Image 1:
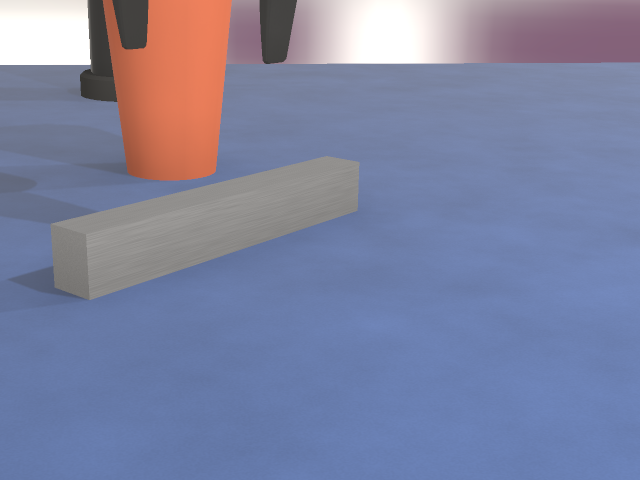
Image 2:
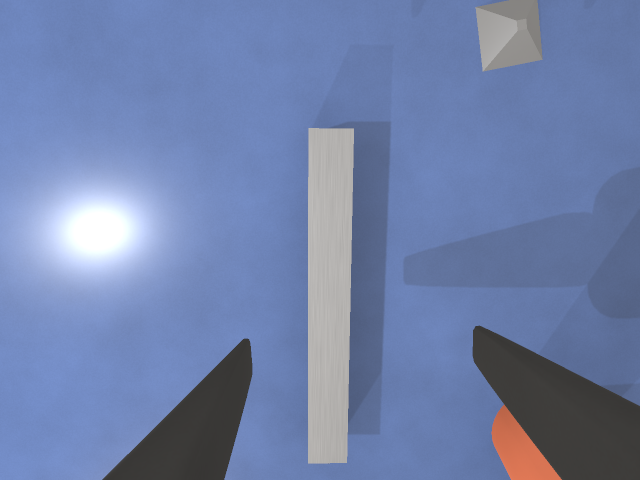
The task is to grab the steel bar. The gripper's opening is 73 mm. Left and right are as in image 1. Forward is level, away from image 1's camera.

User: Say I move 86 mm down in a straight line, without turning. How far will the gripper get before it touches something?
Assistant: About 81 mm
